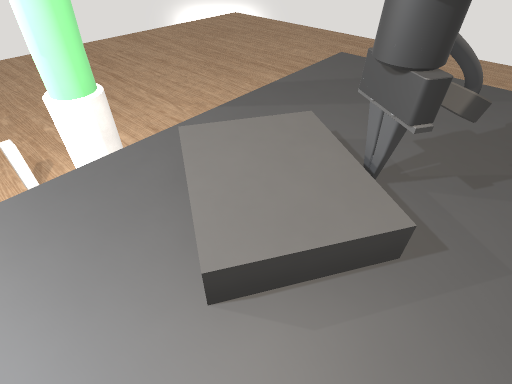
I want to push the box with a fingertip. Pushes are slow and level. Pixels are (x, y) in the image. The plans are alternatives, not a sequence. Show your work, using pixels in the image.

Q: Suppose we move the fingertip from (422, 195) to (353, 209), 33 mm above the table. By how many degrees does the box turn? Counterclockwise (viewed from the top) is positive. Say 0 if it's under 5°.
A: Center of mass: (272, 182)
Looking along the push, its line passes 67 mm left of the center of mass.
Pushing on the left turns it clockwise.
Answer: -10

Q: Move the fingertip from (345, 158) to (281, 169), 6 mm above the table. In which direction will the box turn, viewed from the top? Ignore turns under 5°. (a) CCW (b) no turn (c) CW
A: Center of mass: (272, 182)
Looking along the push, its line passes 39 mm right of the center of mass.
Pushing on the right turns it counterclockwise.
Answer: a

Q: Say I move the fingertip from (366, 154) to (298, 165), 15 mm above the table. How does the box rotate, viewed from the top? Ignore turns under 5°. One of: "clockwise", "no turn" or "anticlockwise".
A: Center of mass: (272, 182)
Looking along the push, its line passes 30 mm right of the center of mass.
Pushing on the right turns it counterclockwise.
Answer: anticlockwise
